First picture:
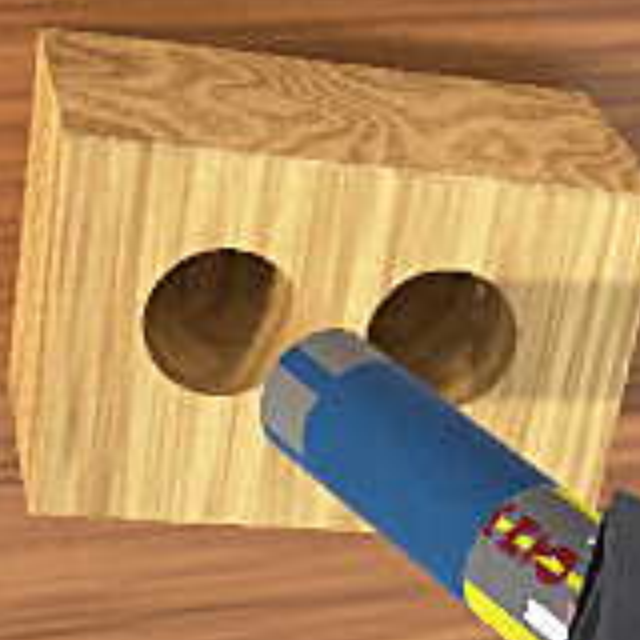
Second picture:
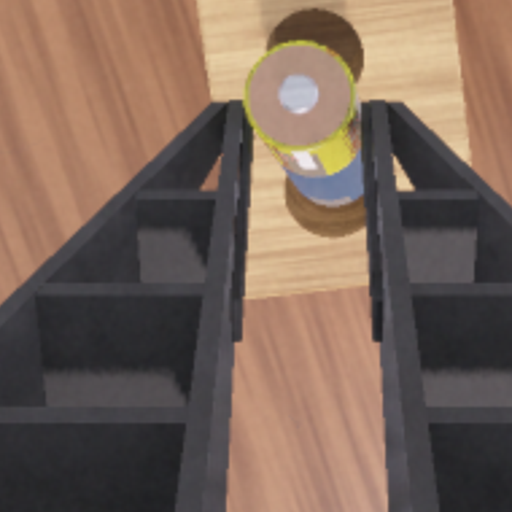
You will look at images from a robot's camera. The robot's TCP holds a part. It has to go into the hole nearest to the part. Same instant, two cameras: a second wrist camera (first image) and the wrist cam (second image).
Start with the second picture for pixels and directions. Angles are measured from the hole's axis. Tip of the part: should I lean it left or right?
Left.
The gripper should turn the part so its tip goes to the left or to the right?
So the tip goes to the left.
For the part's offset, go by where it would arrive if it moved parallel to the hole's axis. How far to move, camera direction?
6 mm away from the camera.
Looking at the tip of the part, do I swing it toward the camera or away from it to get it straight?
Toward
